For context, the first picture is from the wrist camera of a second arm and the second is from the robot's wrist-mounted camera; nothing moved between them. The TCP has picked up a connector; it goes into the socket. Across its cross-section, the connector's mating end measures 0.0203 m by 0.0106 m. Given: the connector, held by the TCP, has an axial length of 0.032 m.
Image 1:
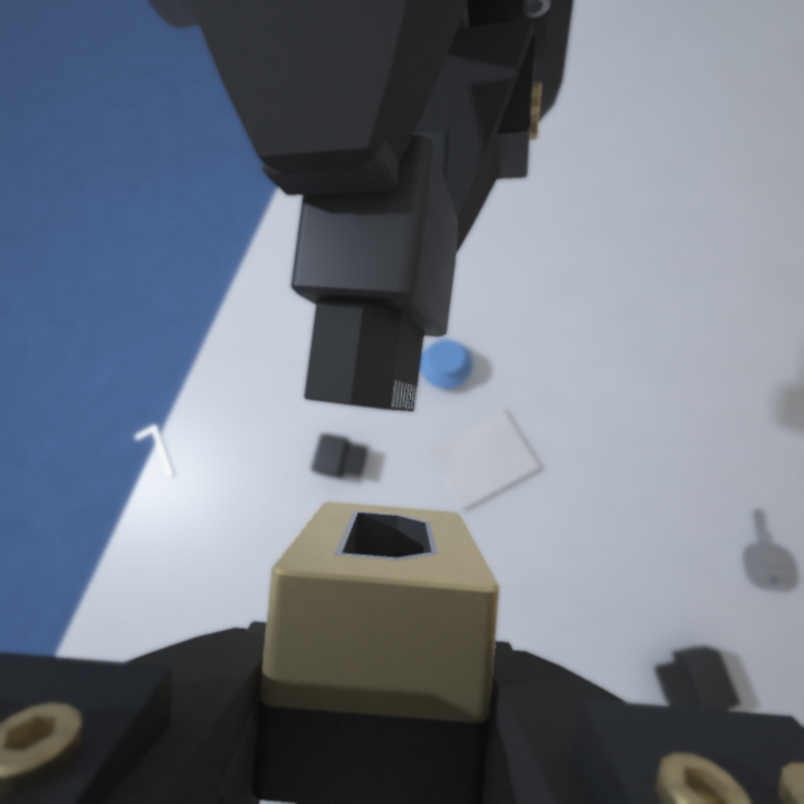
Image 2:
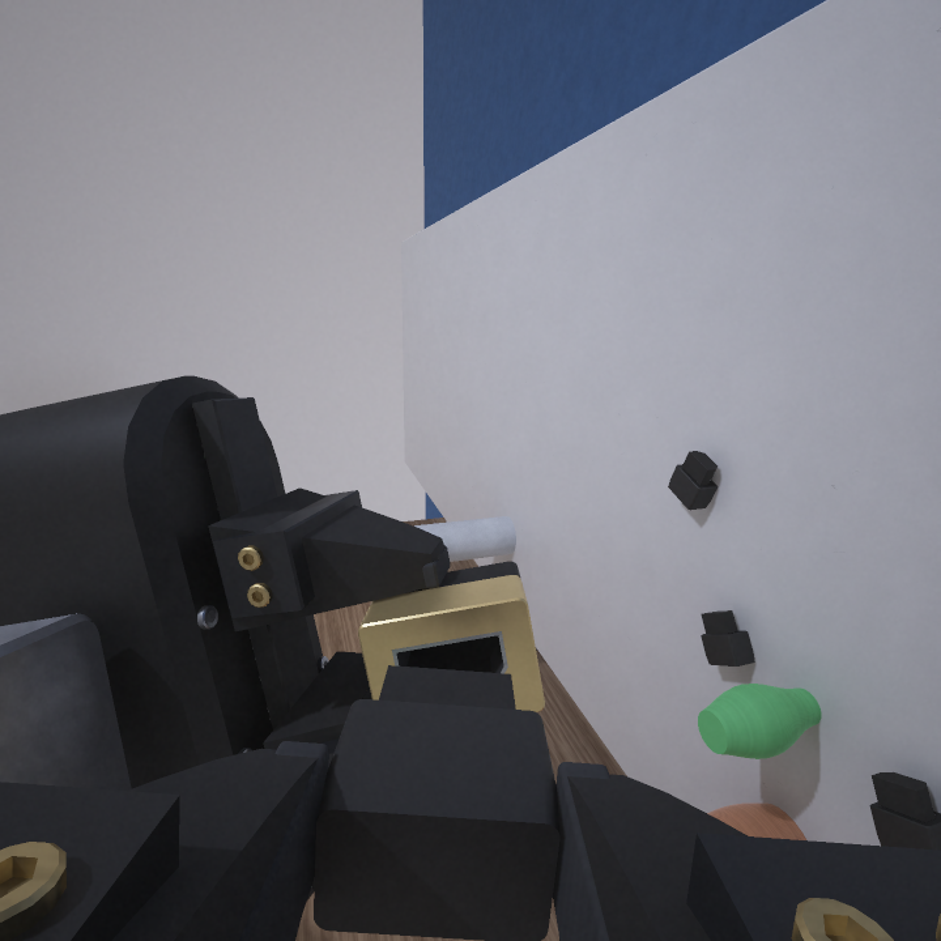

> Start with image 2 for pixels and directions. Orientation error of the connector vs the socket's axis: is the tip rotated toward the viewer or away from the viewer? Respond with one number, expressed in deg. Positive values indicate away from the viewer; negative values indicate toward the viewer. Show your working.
If it were straight, the connector would be seen about 31° from end-on
It's seen about 34° from end-on
Its back end leans 34 - 31 = 3° away from the viewer, so its tip points toward the viewer
=> -3

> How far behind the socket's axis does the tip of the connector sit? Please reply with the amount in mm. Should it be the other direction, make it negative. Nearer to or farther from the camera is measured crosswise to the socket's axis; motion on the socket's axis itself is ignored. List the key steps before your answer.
Image 2: tip at (447, 697), socket at (452, 669)
Image 1: tip at (368, 406), socket at (389, 532)
Let g be the gap along the axis, d the offset away from image 2's camera, and s the offset to the right in image 2
s ≈ -0.5 mm
In image 2 it looks 4.4 mm out along the axis: 0.48 g + 0.88 d = 4.4
In image 1 it looks 17.3 mm out along the axis: 0.96 g - 0.07 d + 0.26 s = 17.3
Solving: g = 17.8 mm, d = -4.7 mm
=> -4.7

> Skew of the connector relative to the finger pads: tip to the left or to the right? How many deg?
0°

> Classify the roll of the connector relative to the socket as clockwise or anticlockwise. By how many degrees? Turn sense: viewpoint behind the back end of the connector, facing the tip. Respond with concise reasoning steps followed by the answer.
Across its tip, its midline runs from (386, 693) to (508, 702)
Matched to the socket, that would run from (388, 707) to (507, 687)
So it's rolled about 15° clockwise
=> 15° clockwise
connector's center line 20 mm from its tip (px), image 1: (385, 270)
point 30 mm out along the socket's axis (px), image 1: (407, 324)
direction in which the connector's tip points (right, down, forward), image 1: [-0.13, 0.99, -0.01]
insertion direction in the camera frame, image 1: [-0.08, 1.00, -0.01]
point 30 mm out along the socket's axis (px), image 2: (444, 775)
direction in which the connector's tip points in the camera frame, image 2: [0.00, -0.18, 0.98]
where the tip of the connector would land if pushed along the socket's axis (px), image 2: (451, 647)
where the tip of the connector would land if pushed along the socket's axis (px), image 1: (358, 528)

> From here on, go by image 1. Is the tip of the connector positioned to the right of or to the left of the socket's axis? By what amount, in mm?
4.6 mm left

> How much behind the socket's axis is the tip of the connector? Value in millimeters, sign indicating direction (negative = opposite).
0.9

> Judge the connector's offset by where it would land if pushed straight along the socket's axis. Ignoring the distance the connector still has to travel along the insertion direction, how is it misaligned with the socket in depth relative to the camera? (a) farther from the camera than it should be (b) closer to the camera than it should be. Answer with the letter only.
a
